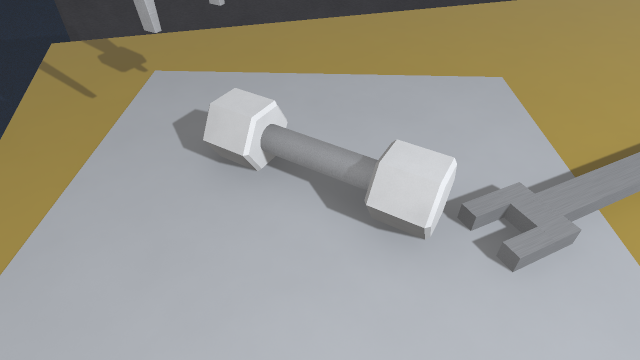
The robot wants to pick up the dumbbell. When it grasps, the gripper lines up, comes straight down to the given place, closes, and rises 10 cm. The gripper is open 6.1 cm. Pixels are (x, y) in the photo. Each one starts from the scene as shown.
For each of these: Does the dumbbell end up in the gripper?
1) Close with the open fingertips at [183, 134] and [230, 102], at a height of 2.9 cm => No
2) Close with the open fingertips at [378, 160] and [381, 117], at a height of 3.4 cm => No
